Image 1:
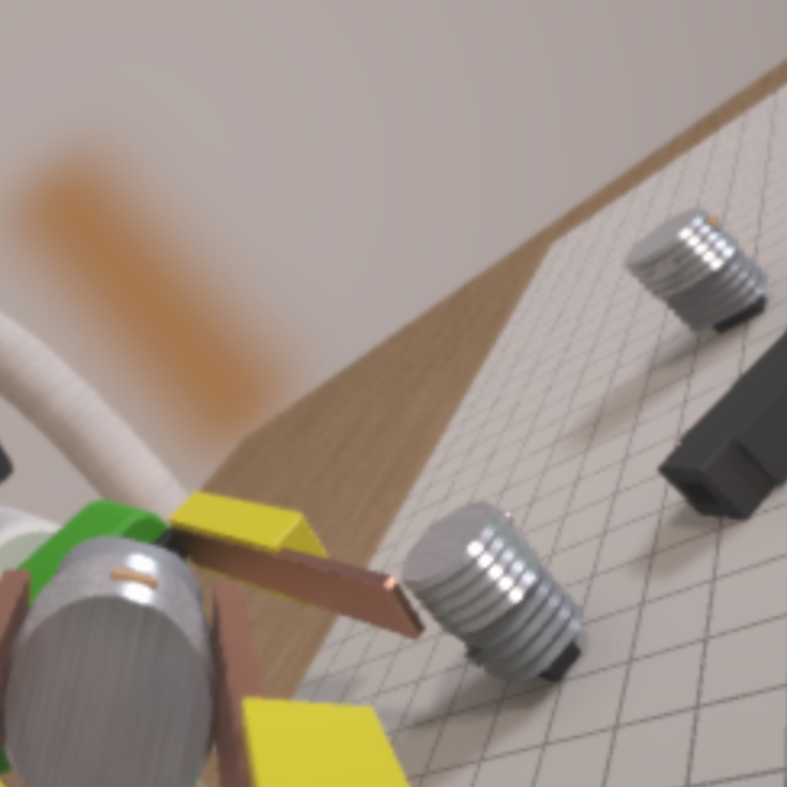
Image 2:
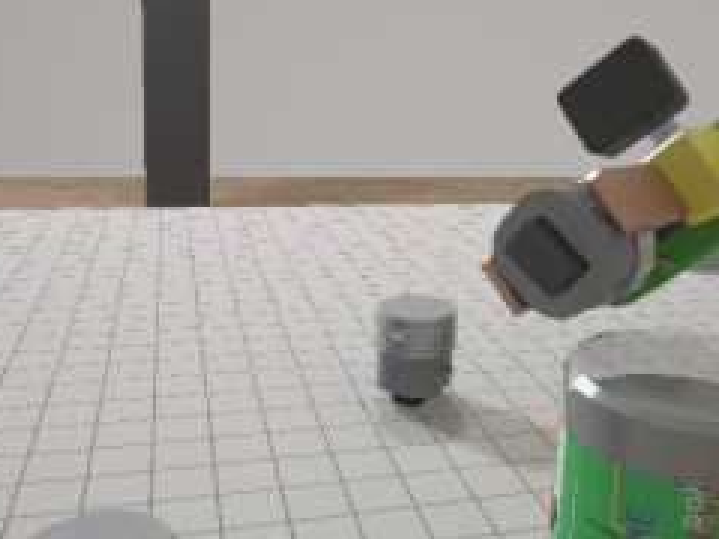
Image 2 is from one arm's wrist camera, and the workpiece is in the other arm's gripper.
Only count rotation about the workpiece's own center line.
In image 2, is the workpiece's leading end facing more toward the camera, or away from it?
Toward
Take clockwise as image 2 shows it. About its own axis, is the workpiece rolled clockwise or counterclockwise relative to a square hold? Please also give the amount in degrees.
Counterclockwise, 10 degrees
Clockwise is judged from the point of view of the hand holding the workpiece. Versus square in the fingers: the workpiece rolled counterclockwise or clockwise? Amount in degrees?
Clockwise, 10 degrees
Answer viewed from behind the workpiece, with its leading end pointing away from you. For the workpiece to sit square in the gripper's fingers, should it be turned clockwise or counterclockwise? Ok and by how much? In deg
Counterclockwise, 10 degrees
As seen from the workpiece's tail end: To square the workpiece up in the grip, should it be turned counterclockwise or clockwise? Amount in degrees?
Counterclockwise, 10 degrees
